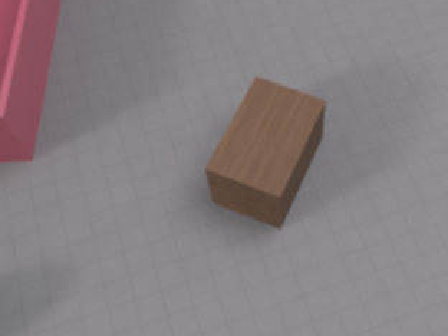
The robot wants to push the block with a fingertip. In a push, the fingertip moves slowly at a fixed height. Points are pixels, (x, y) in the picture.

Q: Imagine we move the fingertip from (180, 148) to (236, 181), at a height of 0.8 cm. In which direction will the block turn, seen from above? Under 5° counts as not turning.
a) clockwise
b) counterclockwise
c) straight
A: b
